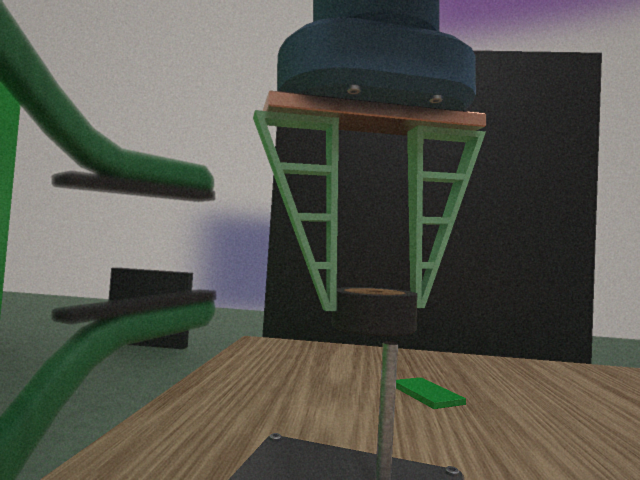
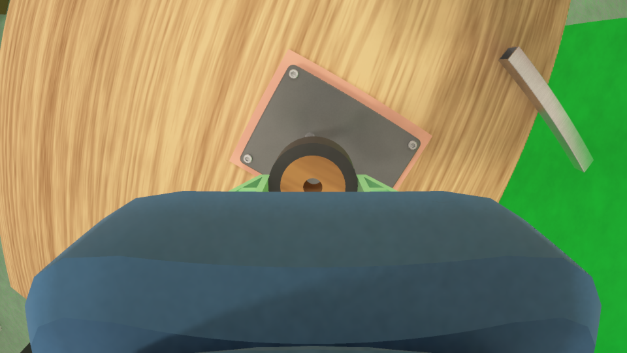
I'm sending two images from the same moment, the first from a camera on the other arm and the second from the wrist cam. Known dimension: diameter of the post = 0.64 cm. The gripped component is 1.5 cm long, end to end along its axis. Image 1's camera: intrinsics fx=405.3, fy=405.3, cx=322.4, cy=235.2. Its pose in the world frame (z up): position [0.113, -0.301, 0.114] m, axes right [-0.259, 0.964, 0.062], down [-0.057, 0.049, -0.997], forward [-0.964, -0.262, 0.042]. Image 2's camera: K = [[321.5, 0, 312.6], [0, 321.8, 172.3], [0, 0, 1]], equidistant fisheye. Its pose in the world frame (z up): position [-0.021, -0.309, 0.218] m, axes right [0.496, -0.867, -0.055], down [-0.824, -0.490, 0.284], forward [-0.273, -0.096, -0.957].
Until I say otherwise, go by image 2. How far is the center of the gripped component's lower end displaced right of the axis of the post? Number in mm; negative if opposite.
7
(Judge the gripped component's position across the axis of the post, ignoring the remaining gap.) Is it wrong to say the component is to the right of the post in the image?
No
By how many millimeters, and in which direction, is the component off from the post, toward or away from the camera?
3 mm away from the camera
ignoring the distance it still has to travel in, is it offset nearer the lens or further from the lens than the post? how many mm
further from the lens, 3 mm
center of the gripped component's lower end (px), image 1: (373, 327)
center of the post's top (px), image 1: (390, 343)
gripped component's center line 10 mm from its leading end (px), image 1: (374, 304)
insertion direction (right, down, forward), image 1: [-0.06, 1.00, -0.04]
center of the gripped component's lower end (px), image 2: (313, 175)
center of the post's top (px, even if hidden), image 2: (301, 162)
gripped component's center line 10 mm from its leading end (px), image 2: (313, 183)
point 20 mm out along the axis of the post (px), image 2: (296, 174)
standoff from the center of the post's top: 5 mm
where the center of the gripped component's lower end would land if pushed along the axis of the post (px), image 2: (314, 172)
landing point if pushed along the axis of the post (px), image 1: (372, 340)
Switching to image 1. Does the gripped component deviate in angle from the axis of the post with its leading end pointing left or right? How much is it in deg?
1 deg right
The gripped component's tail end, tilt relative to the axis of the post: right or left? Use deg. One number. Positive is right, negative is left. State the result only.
-1
